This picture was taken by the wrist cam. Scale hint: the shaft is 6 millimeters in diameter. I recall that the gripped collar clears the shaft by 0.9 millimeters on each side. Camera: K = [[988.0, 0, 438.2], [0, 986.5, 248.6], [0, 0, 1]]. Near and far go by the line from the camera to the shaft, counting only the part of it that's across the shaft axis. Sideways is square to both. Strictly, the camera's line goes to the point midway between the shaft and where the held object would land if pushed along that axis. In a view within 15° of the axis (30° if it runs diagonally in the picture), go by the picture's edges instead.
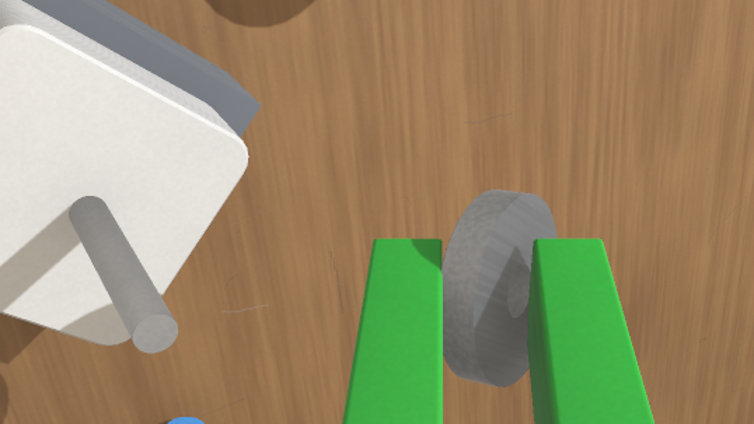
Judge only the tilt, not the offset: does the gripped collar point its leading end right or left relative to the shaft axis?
Left
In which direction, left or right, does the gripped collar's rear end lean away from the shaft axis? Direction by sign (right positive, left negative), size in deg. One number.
31
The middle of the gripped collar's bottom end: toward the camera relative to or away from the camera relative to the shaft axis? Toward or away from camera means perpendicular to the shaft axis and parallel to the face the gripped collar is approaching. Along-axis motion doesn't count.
Away
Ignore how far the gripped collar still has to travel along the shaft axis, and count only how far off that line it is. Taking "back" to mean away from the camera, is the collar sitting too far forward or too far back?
too far back
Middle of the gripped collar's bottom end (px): (483, 284)
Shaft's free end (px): (155, 334)
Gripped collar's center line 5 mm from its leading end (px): (514, 289)
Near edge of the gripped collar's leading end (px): (454, 224)
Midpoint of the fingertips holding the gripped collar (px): (485, 289)
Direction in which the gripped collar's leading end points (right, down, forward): [-0.87, -0.14, 0.48]
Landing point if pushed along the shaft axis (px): (446, 250)
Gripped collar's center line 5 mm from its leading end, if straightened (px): (502, 302)
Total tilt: 32°
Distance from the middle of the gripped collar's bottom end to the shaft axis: 0.0445 m
